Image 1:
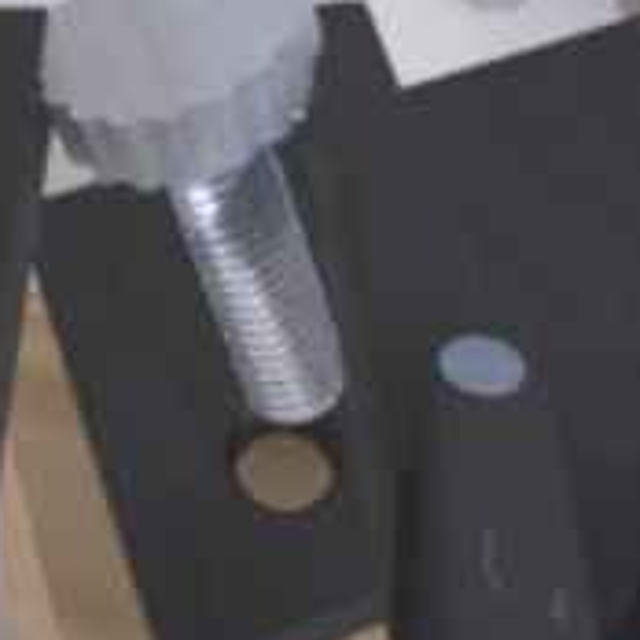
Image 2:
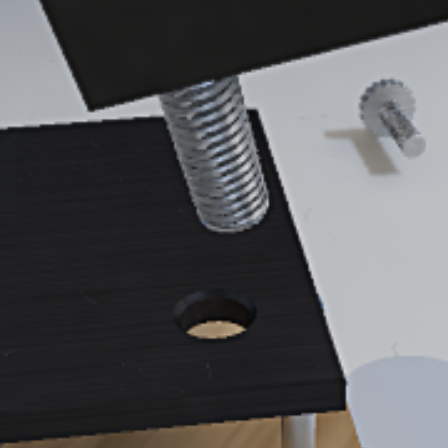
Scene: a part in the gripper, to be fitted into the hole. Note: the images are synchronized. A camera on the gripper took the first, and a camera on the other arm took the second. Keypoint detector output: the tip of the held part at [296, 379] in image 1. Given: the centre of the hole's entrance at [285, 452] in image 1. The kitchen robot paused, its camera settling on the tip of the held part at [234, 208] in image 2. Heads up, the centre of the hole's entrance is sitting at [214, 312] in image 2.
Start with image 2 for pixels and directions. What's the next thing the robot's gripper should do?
Tilt the part's top 11° right and 14° farther from the camera, pivoting on its tip. Move the part 3.4 mm left and 0.7 mm farther from the camera. Then push it straight in.
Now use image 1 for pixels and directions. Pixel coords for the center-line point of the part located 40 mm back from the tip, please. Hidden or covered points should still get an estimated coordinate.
[178, 48]
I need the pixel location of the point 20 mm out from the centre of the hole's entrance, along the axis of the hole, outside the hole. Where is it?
[292, 329]
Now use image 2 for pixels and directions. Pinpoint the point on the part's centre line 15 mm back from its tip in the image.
[208, 121]
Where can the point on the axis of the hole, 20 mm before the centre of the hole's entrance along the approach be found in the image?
[208, 191]
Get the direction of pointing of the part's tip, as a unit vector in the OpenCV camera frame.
[0.23, 0.63, 0.74]
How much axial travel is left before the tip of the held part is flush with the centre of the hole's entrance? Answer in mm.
17.5 mm
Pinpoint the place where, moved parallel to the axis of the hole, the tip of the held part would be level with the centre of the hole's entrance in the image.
[238, 314]
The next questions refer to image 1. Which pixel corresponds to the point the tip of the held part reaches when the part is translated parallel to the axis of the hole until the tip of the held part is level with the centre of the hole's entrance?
[289, 486]
